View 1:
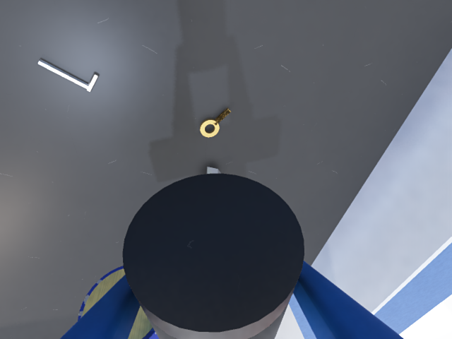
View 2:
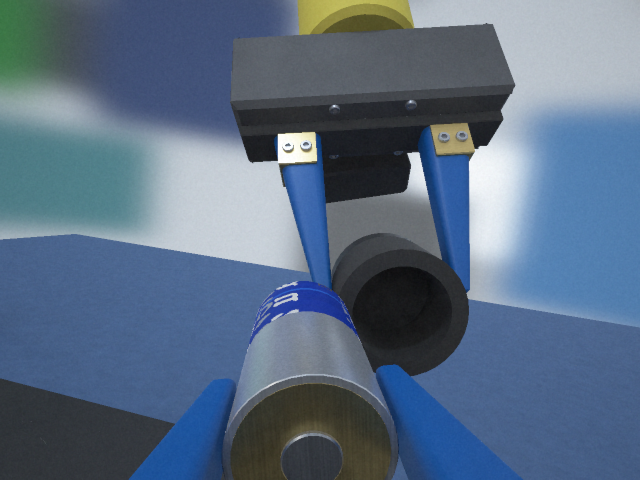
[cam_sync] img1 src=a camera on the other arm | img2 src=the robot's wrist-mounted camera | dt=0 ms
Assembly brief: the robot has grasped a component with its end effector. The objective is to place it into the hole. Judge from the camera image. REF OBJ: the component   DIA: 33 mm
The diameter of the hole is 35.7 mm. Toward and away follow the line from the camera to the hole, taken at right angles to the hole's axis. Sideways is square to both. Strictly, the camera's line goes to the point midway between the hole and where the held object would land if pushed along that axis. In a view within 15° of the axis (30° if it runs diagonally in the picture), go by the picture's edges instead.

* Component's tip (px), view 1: [123, 304]
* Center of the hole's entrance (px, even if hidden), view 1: [217, 294]
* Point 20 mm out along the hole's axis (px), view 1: [218, 314]
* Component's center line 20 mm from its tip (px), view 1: [138, 322]
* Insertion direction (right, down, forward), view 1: [0.00, -0.74, -0.67]
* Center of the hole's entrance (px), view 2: [402, 315]
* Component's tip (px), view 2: [302, 326]
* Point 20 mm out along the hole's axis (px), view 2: [417, 339]
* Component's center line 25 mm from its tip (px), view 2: [305, 362]
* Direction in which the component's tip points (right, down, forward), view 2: [-0.07, -0.17, 0.98]
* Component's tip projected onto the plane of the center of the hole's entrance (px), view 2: [303, 323]
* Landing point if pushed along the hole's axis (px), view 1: [121, 300]
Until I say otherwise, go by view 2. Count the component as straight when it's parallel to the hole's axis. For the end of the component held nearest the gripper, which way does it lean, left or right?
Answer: right
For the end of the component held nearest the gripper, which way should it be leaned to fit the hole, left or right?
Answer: left
